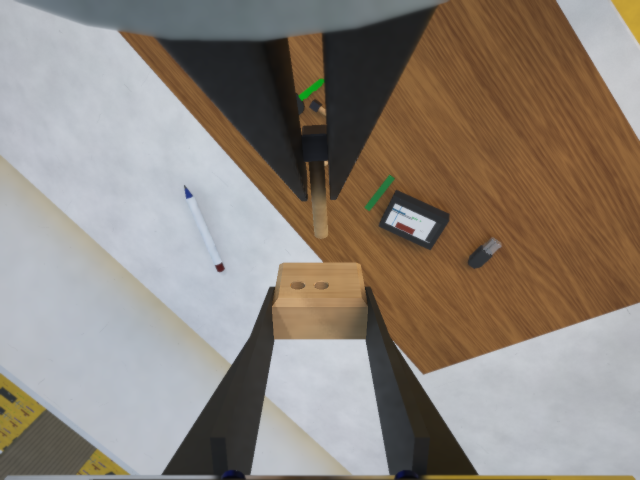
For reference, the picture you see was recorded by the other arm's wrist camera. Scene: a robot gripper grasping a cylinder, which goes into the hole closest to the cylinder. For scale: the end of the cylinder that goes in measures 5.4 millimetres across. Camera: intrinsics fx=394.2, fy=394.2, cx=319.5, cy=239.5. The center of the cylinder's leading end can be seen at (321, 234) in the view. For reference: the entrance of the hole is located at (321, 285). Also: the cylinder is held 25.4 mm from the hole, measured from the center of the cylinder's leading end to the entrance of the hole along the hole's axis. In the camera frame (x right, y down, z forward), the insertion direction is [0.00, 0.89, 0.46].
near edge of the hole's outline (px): (321, 288)
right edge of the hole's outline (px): (328, 285)
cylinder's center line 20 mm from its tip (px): (318, 190)
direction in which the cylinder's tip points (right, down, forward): [0.06, 0.78, 0.63]
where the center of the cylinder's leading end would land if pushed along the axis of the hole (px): (321, 289)
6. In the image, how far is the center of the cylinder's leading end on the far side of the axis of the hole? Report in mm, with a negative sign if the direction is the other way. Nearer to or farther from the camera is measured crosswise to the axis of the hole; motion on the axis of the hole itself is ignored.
-3.1
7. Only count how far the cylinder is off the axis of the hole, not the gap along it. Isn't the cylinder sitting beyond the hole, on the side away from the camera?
No
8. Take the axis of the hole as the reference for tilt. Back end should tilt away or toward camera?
away
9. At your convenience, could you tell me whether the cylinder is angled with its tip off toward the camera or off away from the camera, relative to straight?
Away
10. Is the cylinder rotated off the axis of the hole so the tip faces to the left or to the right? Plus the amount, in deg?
right, 3°
